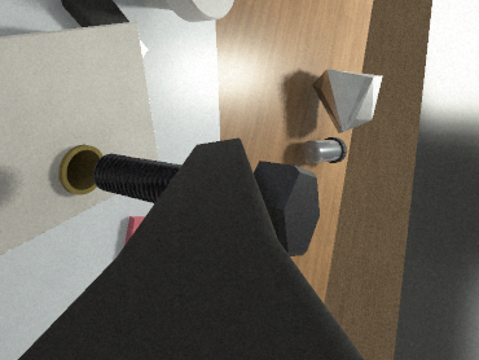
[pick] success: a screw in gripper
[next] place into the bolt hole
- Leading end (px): [108, 171]
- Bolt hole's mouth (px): [84, 169]
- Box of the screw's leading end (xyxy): [92, 153, 122, 190]
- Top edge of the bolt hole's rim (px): [90, 150]
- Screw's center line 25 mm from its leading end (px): [177, 186]
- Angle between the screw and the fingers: 55°
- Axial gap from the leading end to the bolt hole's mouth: 10.5 mm
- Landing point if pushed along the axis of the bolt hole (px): [84, 166]
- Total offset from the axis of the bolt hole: 0.9 mm
